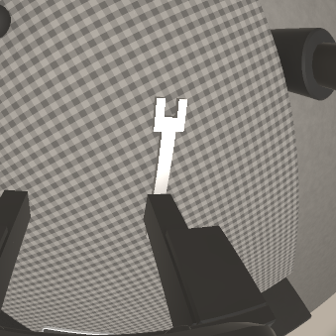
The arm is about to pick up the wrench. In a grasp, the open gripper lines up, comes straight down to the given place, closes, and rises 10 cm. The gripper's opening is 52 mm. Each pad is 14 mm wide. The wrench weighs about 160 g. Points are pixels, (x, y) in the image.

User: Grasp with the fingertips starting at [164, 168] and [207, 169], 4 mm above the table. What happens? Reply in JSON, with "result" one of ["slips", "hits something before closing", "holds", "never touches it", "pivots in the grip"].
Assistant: {"result": "hits something before closing"}
